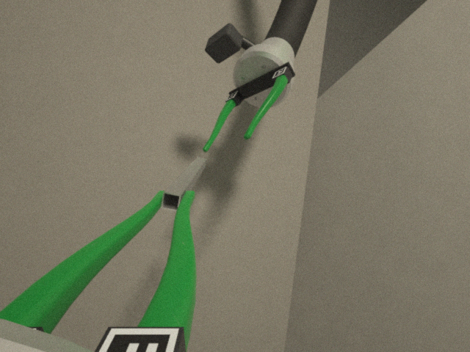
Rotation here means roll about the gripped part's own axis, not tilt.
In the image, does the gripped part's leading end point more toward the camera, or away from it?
Away
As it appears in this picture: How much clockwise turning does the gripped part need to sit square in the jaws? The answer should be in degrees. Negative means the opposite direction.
-12
